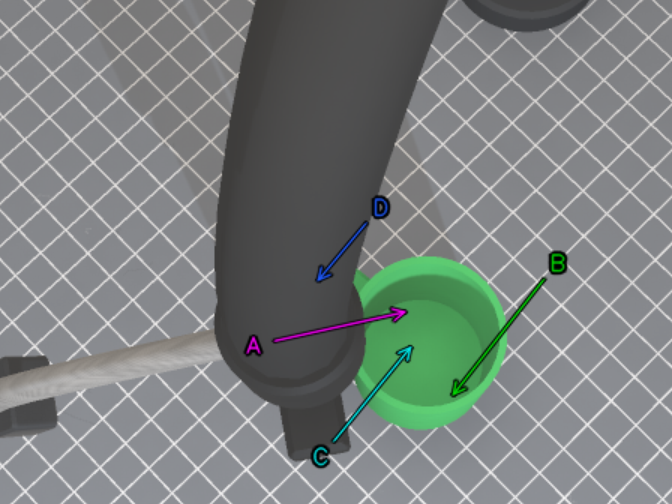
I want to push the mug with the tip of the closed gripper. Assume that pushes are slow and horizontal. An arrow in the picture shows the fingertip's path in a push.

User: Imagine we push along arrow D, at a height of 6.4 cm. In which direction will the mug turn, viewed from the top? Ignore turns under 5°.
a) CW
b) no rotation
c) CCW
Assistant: c
